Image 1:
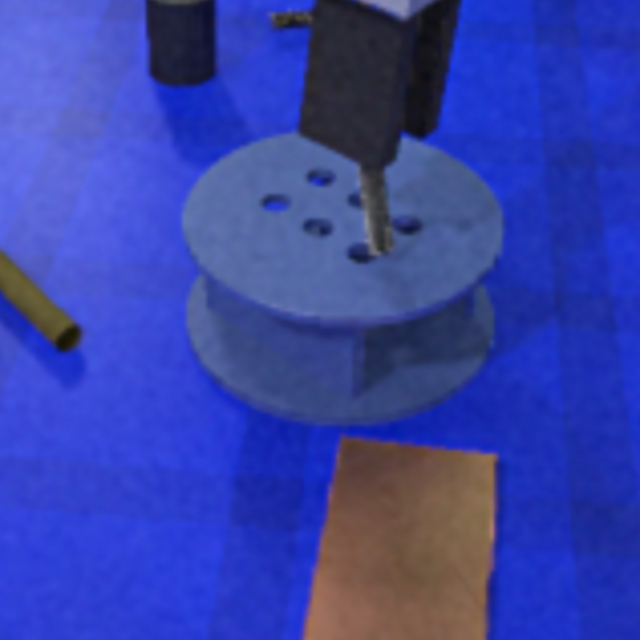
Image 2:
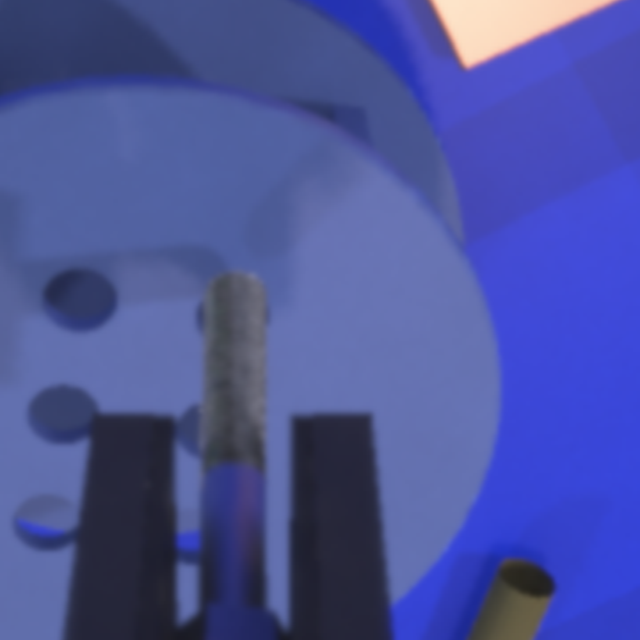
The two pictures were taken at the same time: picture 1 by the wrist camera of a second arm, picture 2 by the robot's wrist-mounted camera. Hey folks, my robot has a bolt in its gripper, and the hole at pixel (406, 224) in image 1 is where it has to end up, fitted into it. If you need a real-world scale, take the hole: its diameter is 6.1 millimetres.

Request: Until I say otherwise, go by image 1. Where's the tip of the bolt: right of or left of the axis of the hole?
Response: Left

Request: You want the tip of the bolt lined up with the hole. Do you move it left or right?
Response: Right

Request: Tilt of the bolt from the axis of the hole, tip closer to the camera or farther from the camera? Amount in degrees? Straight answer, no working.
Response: 9.1° closer

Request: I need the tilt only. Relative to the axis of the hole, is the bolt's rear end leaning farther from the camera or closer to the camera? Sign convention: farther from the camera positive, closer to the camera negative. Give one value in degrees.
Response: 9.1

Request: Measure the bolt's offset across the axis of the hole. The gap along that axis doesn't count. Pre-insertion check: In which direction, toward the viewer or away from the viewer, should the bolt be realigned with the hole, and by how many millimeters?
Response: Away from the viewer, 12 mm

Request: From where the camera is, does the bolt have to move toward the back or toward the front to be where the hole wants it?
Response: back
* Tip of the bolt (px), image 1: (381,249)
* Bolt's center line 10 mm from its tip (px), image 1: (375,200)
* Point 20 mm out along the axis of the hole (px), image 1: (412,136)
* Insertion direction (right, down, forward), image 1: [-0.01, 0.84, 0.54]
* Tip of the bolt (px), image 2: (235,291)
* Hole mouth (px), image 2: (79,300)
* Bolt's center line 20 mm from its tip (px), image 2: (233,484)
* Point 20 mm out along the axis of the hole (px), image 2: (74,445)
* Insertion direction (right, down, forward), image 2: [-0.05, -0.49, 0.87]
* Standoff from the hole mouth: 3 mm
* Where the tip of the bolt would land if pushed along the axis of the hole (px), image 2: (234,273)
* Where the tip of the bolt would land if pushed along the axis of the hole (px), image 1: (381,261)

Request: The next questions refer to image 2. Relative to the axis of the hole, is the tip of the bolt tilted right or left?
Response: Right
